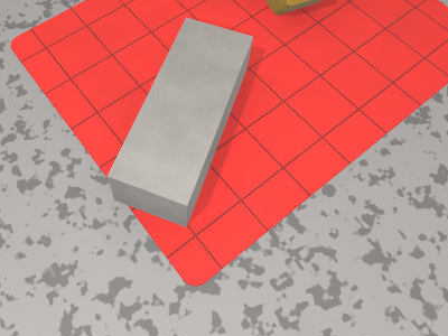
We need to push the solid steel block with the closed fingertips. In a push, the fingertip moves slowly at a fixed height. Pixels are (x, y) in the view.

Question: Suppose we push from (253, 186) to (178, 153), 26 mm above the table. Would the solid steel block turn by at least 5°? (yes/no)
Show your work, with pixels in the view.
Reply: In the view, it goes mostly left.
The center of mass is at (186, 115).
The push's line passes below the center of mass.
Pushing left, below the center of mass, turns it clockwise.
Answer: yes
